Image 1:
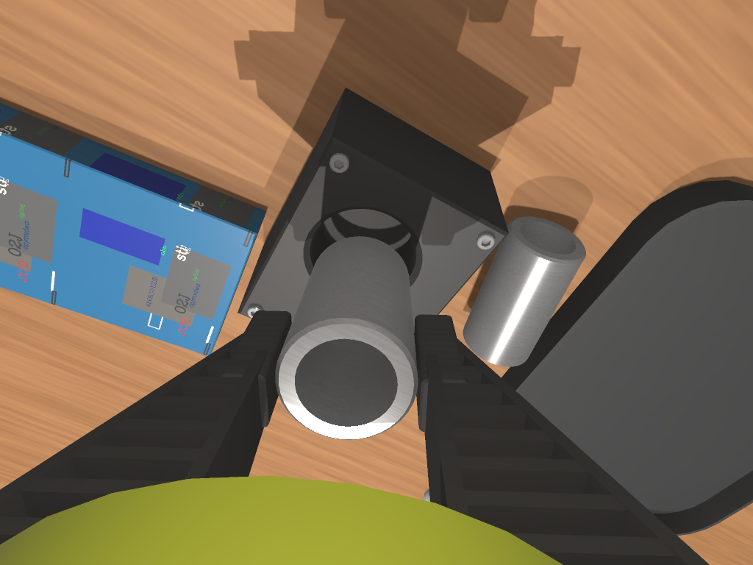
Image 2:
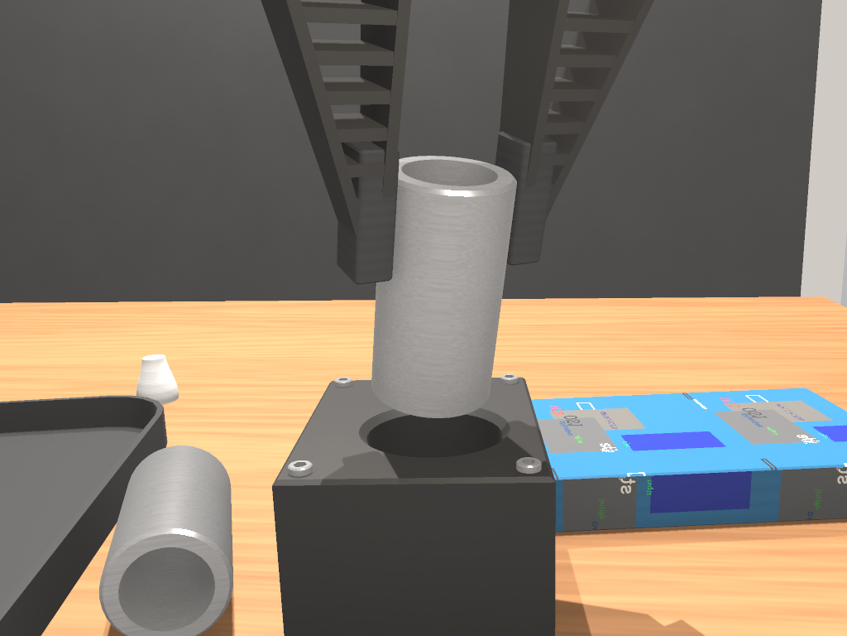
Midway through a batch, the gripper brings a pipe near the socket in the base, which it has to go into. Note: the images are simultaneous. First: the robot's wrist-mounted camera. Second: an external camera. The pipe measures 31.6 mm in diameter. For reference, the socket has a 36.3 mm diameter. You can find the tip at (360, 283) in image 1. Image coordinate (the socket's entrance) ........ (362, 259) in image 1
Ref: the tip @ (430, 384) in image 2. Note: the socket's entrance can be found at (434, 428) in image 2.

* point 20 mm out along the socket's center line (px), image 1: (358, 296)
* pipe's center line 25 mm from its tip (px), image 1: (355, 318)
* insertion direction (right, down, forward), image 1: [0.04, -0.61, 0.79]
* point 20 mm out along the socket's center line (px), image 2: (431, 355)
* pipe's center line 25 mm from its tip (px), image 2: (438, 299)
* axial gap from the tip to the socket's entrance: 11.7 mm
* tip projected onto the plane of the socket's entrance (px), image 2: (432, 426)
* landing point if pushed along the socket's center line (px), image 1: (362, 262)

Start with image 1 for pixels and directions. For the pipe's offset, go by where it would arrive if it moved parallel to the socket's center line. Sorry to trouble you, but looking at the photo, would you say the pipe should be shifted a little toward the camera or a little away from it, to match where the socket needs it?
toward

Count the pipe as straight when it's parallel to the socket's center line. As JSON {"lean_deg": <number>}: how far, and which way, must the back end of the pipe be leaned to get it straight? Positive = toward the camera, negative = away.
{"lean_deg": -15}
